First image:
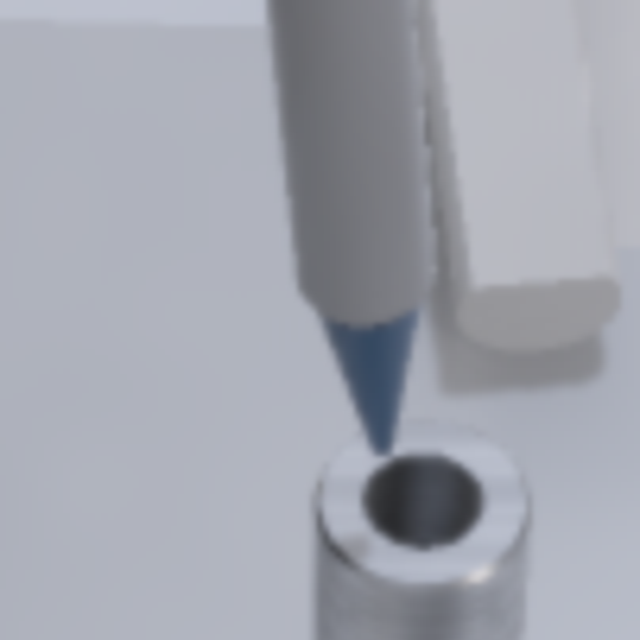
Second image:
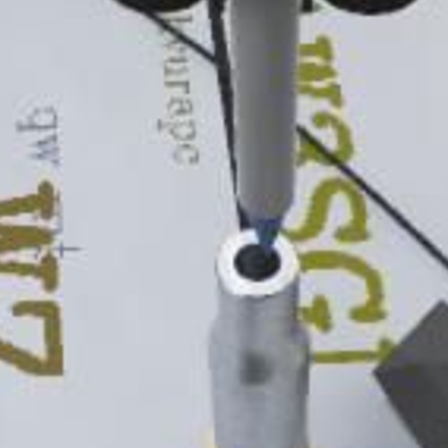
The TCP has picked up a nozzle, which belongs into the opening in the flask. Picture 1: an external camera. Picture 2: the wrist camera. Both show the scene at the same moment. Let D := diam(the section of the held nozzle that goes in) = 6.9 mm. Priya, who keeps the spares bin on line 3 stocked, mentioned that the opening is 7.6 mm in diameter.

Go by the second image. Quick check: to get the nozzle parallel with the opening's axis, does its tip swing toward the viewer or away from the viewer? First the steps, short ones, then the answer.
If it were straight, the nozzle would be seen about 34° from end-on
It's seen about 30° from end-on
Its back end leans 34 - 30 = 4° toward the viewer, so its tip points away from the viewer
Answer: toward
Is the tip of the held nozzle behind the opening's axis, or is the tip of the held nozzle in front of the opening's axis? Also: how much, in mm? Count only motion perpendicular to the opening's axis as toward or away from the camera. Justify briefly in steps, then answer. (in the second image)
The second image: tip at (266, 251), opening at (257, 261)
The first image: tip at (382, 448), opening at (423, 500)
Let g be the gap along the axis, d the offset away from the second image's camera, and s the offset to the right in the second image
s ≈ 1.5 mm
In the second image it looks 1.6 mm out along the axis: 0.56 g + 0.83 d - 0.01 s = 1.6
In the first image it looks -2.6 mm across the axis (right is positive): 0.99 d - 0.1 s = -2.6
Solving: g = 6.6 mm, d = -2.5 mm
Answer: in front, 2.5 mm
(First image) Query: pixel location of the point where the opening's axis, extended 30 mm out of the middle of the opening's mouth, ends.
(434, 178)
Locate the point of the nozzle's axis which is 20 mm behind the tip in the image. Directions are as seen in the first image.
(361, 229)
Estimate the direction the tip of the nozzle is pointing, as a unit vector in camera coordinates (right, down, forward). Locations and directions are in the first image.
[0.05, 0.52, 0.85]
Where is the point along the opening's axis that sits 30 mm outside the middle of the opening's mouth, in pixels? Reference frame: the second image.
(255, 142)
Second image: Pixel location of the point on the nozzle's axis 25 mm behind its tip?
(266, 160)
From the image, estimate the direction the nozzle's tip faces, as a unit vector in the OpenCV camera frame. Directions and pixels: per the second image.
[0.01, 0.37, 0.93]
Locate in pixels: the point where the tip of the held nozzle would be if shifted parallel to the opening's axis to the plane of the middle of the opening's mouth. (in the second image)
(267, 274)
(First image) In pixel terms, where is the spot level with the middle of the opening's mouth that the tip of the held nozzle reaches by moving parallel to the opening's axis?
(380, 515)
